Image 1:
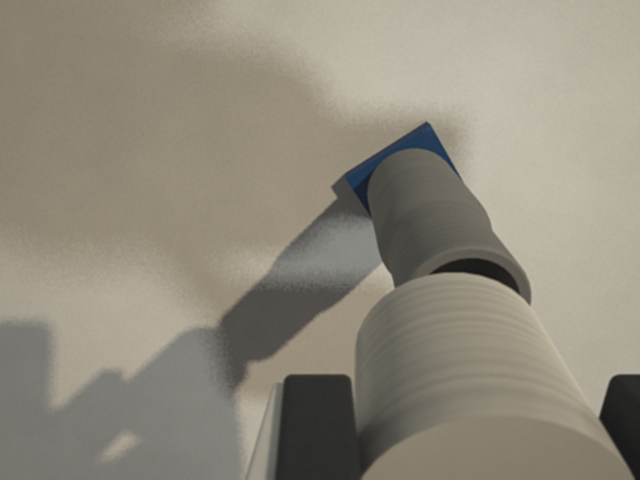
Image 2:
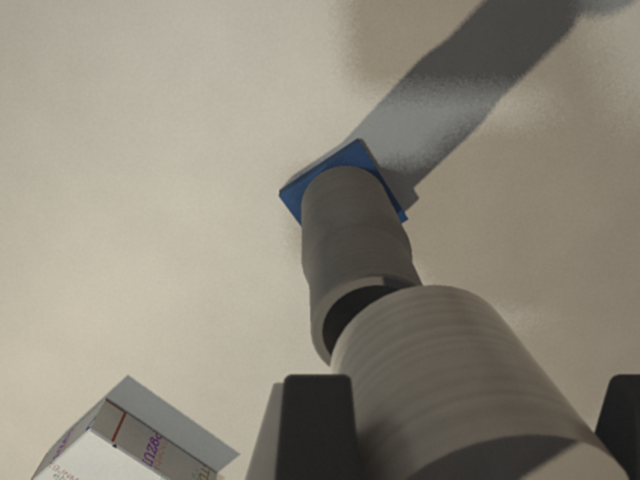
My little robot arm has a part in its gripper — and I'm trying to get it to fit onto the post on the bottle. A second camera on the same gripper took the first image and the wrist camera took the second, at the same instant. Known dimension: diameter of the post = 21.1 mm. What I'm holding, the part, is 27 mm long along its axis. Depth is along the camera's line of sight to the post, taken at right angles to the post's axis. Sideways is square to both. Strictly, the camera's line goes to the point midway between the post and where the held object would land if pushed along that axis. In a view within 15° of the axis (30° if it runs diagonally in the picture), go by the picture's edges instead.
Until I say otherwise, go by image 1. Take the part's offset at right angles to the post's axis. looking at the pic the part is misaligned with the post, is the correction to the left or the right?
to the right
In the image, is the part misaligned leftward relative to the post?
Yes
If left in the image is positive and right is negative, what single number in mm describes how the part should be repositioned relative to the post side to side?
-5.4 mm
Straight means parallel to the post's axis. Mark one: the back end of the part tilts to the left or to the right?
left
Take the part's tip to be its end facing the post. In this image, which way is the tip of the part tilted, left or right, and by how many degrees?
Right, 3 degrees
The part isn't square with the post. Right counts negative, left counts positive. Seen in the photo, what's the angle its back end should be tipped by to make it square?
-3°
